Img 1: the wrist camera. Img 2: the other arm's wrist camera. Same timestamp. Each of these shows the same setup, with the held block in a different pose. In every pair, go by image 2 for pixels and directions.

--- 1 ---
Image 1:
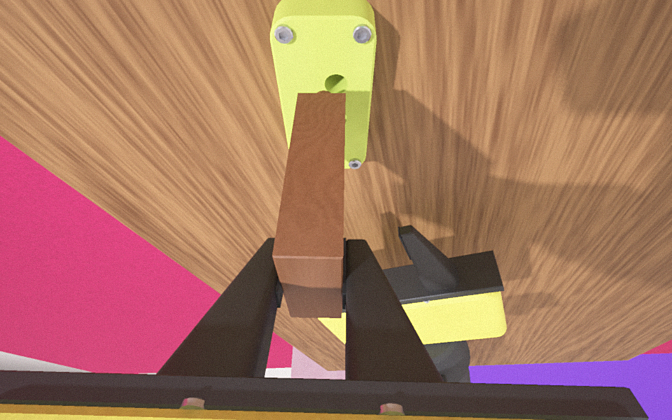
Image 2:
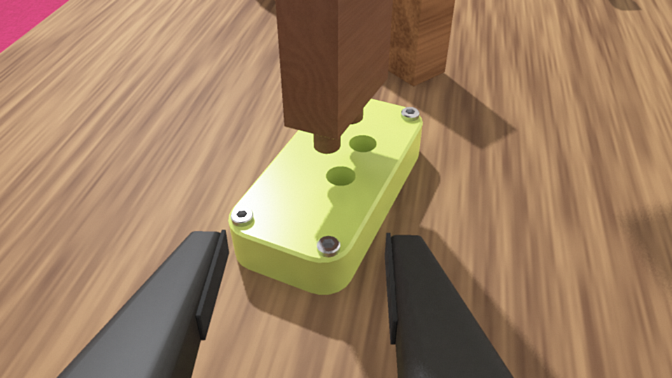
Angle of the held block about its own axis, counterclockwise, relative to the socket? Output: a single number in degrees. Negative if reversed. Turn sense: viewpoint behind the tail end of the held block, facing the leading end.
0
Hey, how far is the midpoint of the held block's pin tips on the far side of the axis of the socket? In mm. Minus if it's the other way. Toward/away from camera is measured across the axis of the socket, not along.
1.9
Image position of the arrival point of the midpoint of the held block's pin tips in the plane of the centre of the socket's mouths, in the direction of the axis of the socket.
(339, 155)

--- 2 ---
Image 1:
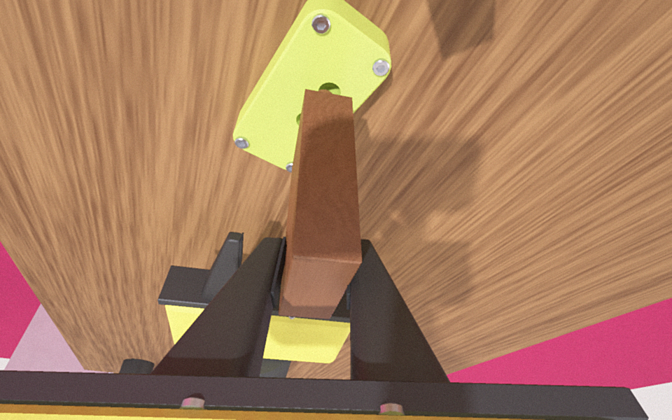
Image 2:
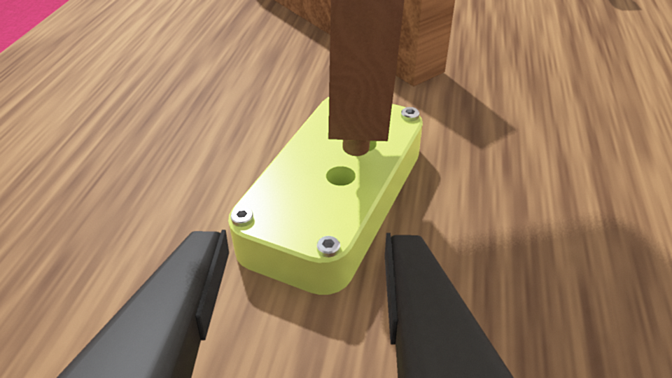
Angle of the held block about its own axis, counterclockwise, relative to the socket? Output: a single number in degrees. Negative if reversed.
23
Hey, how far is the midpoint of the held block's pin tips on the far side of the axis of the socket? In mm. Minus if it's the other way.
2.7
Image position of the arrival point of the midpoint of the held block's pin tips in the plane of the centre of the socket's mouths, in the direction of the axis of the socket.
(355, 153)

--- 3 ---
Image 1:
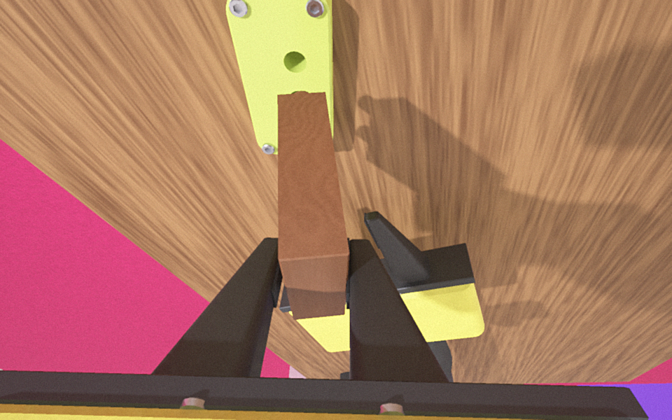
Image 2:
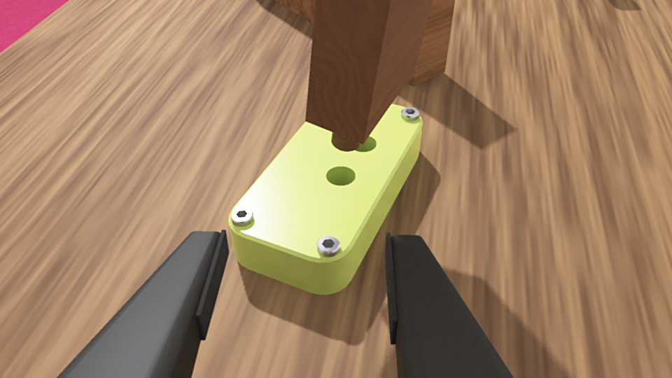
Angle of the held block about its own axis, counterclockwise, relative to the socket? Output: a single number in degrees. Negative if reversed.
-1
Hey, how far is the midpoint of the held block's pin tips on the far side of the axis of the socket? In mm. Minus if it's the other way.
-6.1
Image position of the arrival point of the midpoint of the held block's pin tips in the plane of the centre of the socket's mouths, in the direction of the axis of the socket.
(357, 171)

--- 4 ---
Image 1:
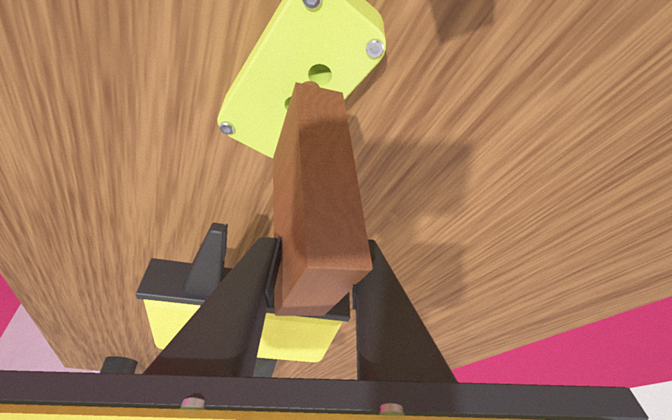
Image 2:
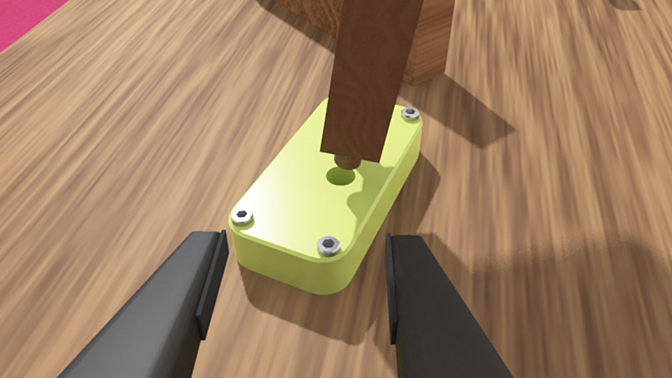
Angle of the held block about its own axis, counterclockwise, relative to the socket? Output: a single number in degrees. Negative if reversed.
18
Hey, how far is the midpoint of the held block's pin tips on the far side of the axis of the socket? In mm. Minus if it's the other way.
-1.9
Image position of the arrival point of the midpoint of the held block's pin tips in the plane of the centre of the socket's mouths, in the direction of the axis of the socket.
(349, 162)

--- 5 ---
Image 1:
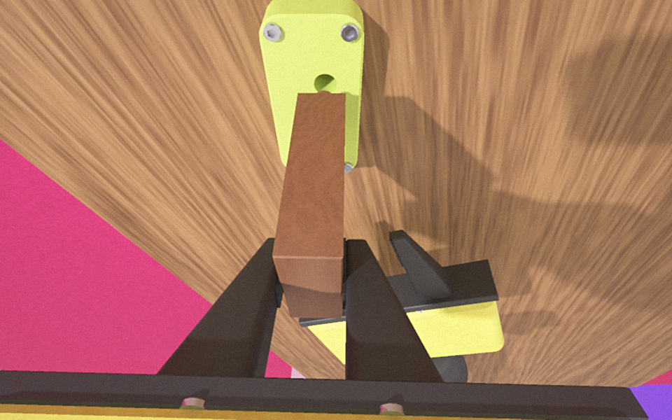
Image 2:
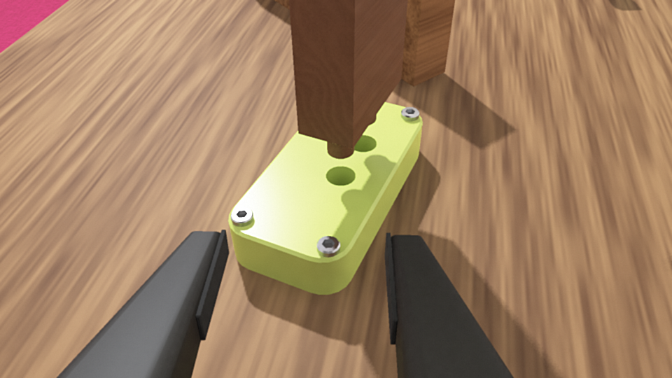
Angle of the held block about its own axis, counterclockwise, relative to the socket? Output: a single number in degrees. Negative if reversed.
0
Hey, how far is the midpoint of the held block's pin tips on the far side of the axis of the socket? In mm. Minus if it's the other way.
0.0
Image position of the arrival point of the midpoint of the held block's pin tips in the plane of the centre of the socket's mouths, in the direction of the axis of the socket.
(352, 159)

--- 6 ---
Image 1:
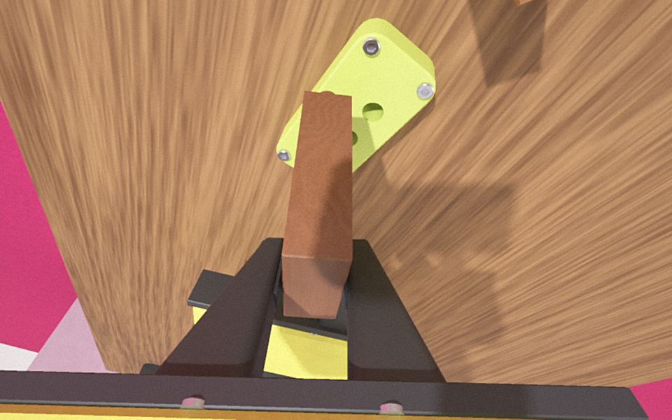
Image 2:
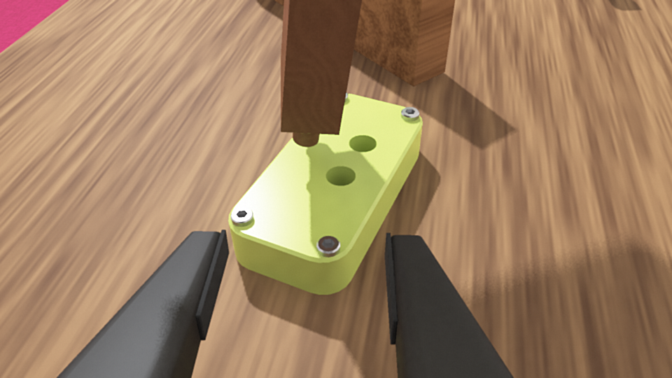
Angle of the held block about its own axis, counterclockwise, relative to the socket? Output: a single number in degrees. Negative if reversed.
29
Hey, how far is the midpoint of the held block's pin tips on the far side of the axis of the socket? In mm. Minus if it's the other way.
7.3
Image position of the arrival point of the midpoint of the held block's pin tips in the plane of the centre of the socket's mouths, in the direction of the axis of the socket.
(306, 146)
